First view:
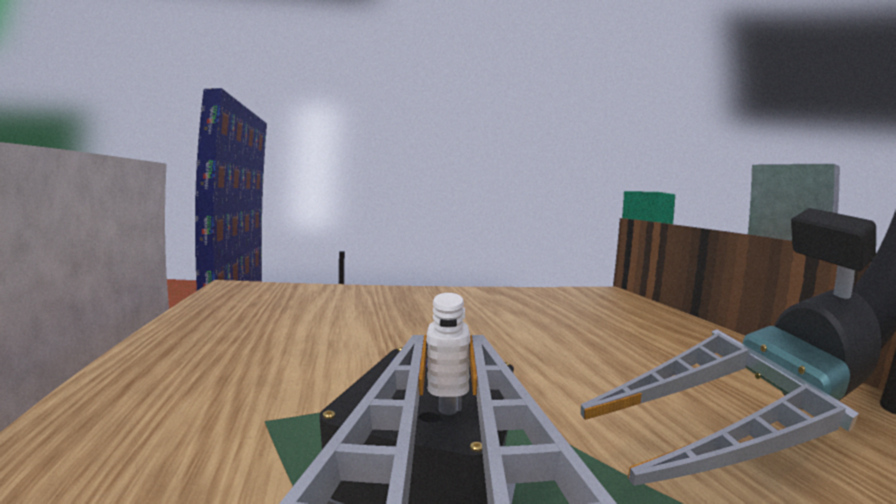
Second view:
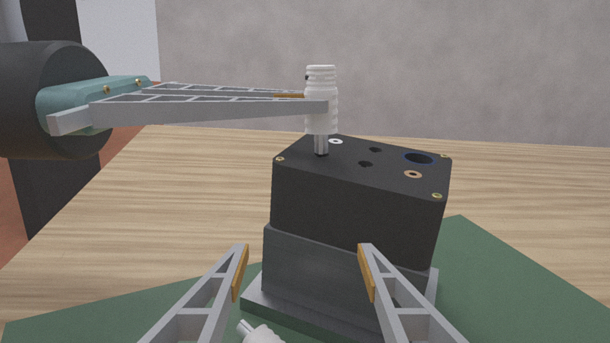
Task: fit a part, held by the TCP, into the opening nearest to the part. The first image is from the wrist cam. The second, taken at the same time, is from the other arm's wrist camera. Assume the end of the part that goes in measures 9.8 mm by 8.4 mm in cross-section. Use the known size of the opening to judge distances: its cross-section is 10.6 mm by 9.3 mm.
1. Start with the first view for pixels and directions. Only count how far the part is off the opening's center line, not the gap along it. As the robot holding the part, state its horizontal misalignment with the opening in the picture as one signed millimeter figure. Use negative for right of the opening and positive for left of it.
-8 mm
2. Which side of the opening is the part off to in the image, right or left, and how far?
Right, 8 mm
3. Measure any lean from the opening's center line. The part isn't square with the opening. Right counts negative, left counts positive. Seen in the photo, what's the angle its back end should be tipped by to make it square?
-3.2°
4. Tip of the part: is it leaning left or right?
Right.
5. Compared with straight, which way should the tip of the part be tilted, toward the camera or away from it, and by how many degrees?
Toward the camera, 6.2°
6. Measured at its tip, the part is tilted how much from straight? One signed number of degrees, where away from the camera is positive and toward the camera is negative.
+6.2°
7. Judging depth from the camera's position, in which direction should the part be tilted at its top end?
Away from the camera's position
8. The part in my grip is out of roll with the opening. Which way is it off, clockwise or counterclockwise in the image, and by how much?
Counterclockwise, by 14.6°.
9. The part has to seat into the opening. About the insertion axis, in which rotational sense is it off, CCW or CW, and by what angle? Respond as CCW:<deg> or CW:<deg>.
CCW:14.6
